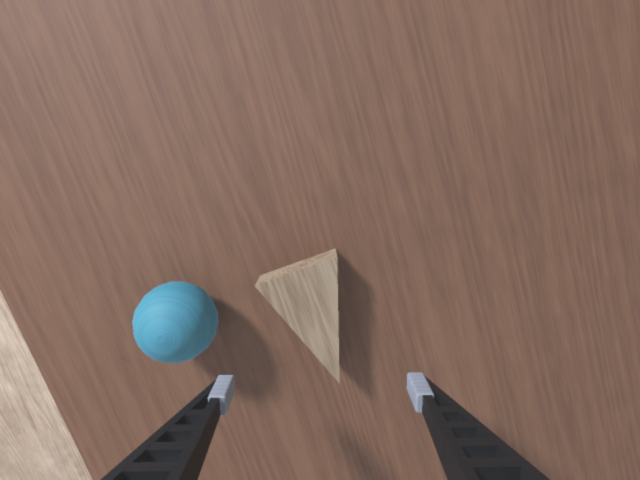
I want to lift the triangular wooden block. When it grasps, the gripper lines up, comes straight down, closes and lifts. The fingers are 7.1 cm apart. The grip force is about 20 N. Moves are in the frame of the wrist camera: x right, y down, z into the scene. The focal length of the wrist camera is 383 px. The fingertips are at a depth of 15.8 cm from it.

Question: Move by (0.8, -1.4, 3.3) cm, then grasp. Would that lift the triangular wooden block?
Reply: Yes.

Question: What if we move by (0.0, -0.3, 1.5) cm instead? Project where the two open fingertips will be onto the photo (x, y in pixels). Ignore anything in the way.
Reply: (242, 364) and (399, 362)

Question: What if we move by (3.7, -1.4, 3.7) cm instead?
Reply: (322, 328) and (462, 326)
